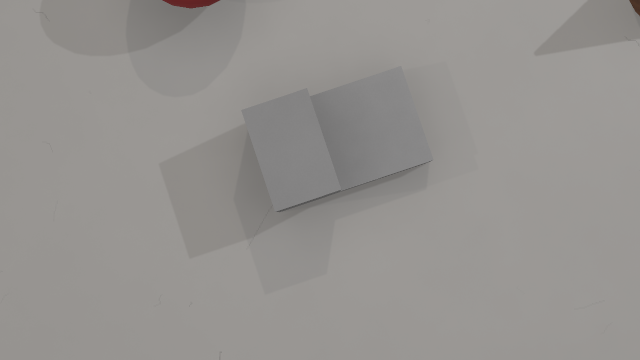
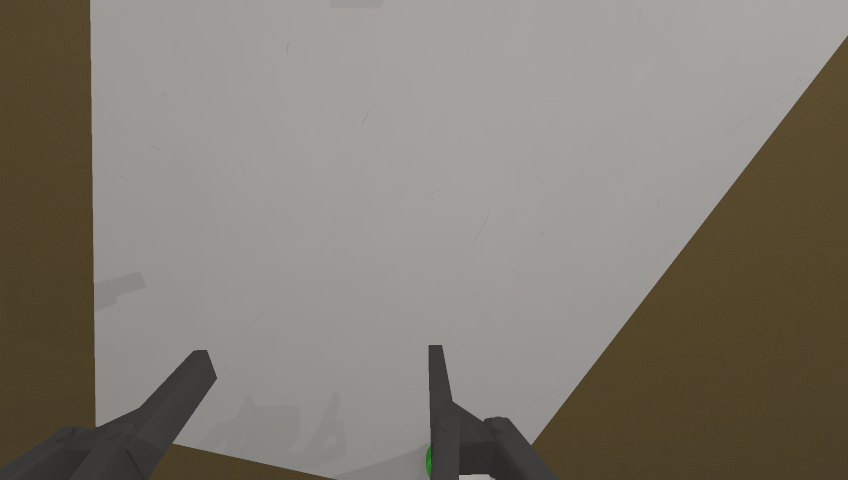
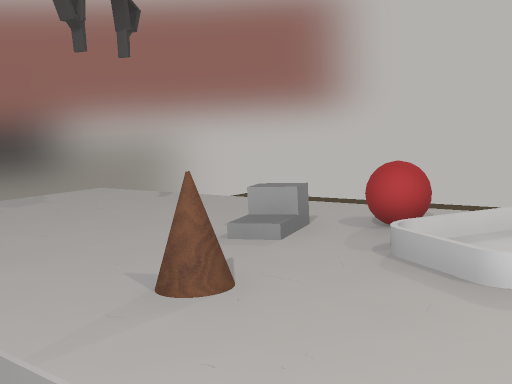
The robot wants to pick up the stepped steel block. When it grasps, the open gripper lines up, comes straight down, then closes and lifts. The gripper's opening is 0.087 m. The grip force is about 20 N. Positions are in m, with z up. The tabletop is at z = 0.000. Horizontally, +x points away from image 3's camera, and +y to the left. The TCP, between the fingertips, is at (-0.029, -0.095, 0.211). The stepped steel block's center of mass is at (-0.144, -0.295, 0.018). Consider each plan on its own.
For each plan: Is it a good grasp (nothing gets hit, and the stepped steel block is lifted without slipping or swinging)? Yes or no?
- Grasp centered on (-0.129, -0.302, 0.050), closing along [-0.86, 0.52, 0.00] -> No
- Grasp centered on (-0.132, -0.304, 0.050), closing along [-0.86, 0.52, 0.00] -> No
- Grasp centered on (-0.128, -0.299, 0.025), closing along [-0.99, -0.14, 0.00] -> No
